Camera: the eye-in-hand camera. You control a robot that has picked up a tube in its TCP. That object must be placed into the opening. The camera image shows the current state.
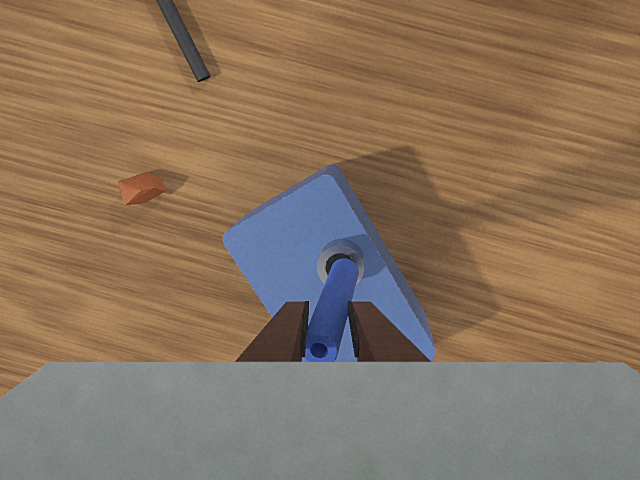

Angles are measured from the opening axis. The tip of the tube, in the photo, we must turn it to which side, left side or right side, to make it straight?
left
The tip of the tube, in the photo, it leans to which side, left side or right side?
right
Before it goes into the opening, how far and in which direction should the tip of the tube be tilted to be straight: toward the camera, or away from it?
7° away from the camera
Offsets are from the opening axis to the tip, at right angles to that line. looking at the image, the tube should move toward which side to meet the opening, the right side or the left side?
the left side
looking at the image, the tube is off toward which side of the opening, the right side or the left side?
the right side
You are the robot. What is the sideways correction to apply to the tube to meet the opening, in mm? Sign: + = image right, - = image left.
-2.1 mm
